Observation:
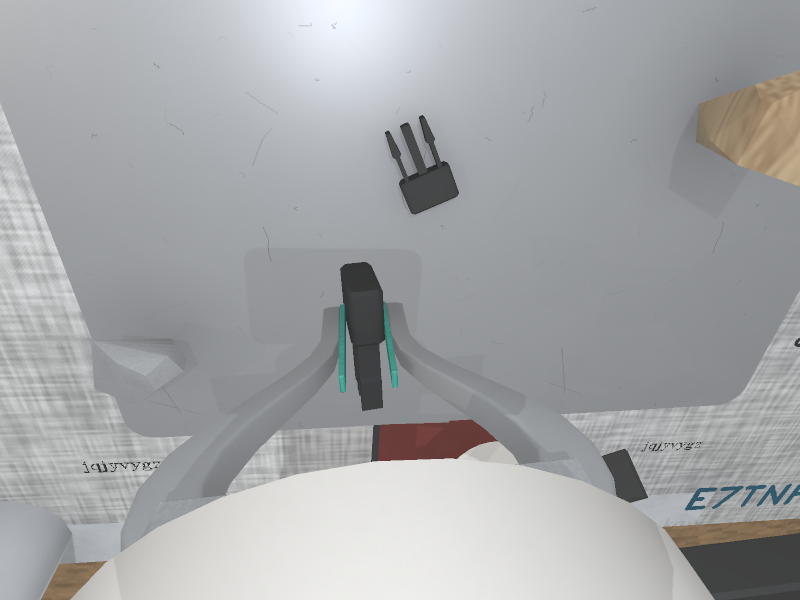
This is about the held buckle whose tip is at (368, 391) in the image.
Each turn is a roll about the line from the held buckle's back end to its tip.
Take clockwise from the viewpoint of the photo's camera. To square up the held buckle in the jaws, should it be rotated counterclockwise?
No
